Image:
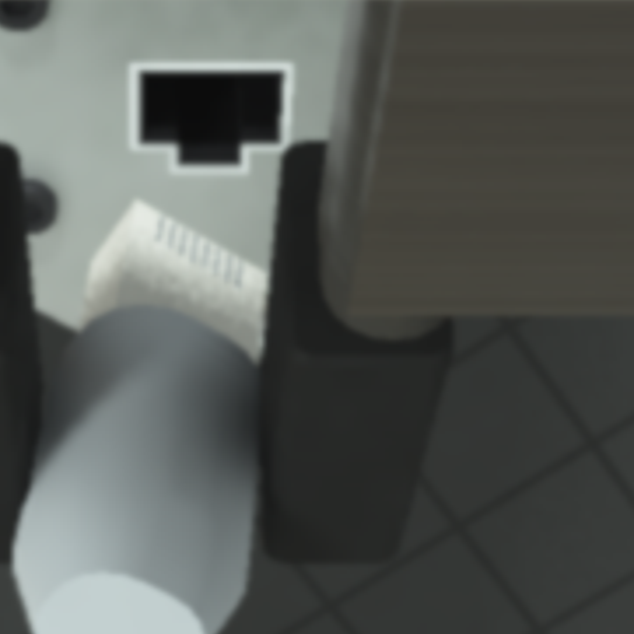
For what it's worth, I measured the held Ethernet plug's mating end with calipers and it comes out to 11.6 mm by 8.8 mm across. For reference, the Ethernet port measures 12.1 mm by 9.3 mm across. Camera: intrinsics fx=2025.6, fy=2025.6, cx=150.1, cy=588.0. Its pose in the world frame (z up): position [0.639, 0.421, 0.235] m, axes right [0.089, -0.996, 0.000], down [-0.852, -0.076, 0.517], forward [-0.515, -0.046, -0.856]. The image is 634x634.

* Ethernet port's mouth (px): (210, 107)
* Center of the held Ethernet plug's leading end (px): (179, 265)
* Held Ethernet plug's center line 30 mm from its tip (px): (136, 525)
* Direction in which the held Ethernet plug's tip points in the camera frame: [0.10, -0.68, 0.72]
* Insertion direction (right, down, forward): [0.00, -0.72, 0.70]
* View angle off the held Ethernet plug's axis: 35 degrees
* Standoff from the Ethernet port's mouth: 20.9 mm
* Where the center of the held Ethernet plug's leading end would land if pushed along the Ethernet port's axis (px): (177, 114)
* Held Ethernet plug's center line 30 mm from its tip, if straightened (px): (184, 541)
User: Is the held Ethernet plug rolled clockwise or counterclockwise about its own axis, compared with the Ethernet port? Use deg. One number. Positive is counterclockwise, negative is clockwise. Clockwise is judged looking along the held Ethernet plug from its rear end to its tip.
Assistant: -31
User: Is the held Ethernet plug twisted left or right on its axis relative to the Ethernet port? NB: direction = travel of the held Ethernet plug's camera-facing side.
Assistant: Right
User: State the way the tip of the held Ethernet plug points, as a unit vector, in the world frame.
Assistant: [0.22, -0.08, -0.97]
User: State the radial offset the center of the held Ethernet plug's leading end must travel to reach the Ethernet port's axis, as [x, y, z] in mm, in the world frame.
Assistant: [0.8, -2.7, 0.2]
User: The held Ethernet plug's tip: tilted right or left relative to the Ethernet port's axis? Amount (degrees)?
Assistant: Right, 6 degrees
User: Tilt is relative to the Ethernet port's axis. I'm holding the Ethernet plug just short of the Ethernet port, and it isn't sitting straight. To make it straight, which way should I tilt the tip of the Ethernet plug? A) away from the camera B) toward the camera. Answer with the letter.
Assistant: B
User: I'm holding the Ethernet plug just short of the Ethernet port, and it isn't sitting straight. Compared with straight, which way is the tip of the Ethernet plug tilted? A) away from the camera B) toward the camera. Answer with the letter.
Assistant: A
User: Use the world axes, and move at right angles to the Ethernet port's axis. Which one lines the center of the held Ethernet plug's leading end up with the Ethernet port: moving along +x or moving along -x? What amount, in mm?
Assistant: +x, 0.8 mm
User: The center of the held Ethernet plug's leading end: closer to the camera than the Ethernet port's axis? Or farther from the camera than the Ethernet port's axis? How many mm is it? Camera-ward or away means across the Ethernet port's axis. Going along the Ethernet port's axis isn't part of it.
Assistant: Farther, 0.5 mm
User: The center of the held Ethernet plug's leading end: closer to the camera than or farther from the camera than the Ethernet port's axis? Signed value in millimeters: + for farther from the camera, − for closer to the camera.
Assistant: 0.5
